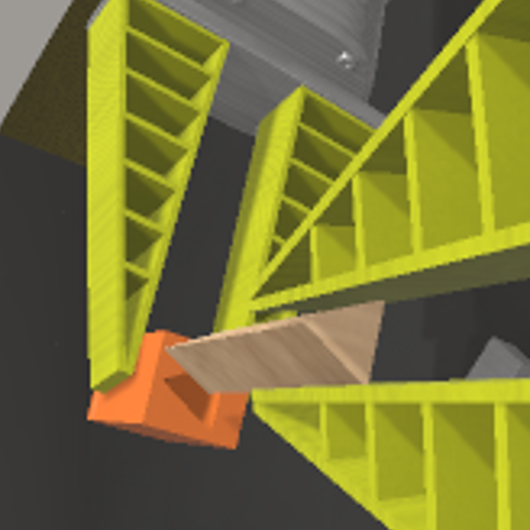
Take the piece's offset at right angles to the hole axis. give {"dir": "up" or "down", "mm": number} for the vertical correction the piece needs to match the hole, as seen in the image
{"dir": "down", "mm": 6}

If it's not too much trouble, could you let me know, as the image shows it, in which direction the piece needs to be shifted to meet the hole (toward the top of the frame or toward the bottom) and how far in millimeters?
Toward the bottom of the frame, 6 mm

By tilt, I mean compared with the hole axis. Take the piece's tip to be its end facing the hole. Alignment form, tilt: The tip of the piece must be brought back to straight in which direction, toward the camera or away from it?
The tip must be brought back 7° toward the camera.

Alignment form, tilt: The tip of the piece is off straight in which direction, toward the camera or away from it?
The tip is off straight by 7° away from the camera.

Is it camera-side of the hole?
Yes.

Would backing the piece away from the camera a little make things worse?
No

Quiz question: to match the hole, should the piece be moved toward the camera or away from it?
Away from it
